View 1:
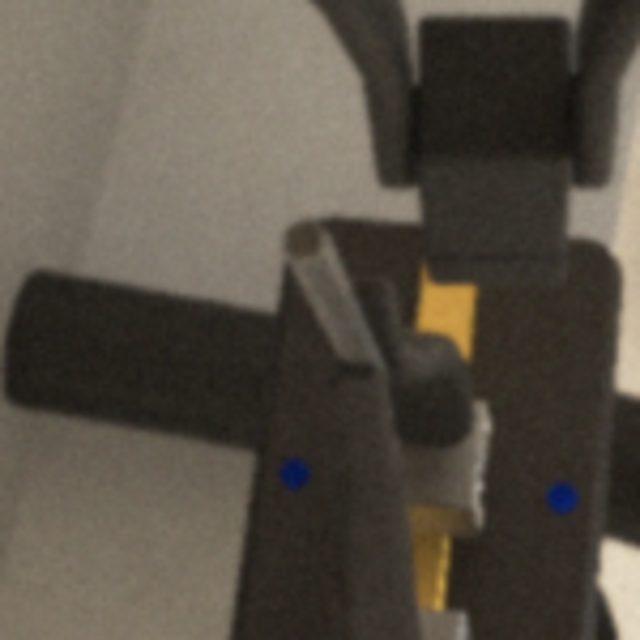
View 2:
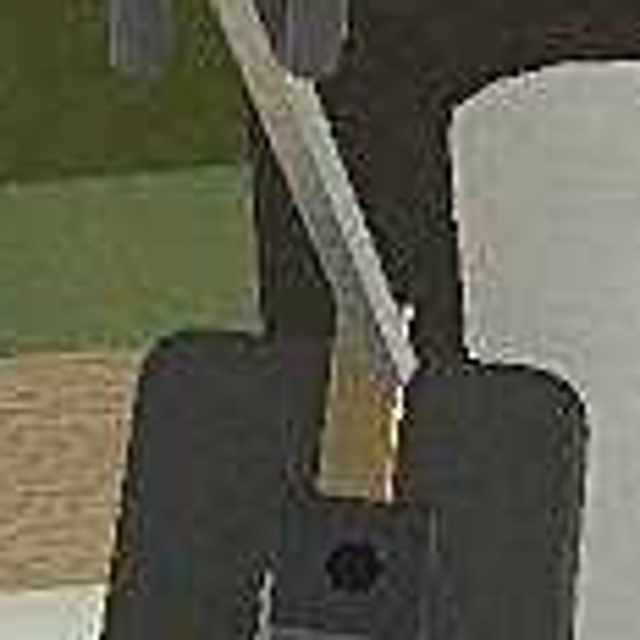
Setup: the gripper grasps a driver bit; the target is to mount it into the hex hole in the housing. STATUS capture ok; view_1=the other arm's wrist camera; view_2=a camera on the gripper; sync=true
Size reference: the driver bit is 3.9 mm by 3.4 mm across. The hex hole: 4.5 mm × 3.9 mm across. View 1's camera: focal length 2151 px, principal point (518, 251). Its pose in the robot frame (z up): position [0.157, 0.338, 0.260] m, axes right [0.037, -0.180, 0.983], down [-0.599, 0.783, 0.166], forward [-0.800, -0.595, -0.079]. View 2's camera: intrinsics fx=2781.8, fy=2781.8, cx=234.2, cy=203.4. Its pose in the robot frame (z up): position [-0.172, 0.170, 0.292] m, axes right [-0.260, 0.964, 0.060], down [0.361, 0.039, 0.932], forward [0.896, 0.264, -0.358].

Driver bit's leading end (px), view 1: (304, 240)
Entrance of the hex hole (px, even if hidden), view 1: (496, 220)
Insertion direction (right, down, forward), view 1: [0.00, -0.38, -0.93]
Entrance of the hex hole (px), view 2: (353, 567)
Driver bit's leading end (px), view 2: (391, 366)
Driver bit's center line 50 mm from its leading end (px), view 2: (280, 87)
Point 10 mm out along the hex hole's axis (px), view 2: (359, 532)
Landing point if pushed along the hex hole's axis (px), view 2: (390, 371)
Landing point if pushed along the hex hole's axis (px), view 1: (302, 234)

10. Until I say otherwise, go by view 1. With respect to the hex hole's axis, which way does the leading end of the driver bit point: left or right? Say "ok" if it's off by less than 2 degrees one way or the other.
ok

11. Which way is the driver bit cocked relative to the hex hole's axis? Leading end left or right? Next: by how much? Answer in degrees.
Left, 2 degrees

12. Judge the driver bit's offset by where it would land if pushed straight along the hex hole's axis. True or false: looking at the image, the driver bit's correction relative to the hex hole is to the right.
True

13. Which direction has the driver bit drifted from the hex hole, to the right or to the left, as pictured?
It has drifted to the left.

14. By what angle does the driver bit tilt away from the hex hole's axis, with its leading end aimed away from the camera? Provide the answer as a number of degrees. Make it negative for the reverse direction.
-11

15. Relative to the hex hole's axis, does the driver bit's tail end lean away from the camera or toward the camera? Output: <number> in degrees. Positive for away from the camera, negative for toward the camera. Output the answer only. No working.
11

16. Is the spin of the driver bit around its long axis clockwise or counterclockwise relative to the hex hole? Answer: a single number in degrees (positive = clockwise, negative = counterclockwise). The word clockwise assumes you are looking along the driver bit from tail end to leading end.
-5

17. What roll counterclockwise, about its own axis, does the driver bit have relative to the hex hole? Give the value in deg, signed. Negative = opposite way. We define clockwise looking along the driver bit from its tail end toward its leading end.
5
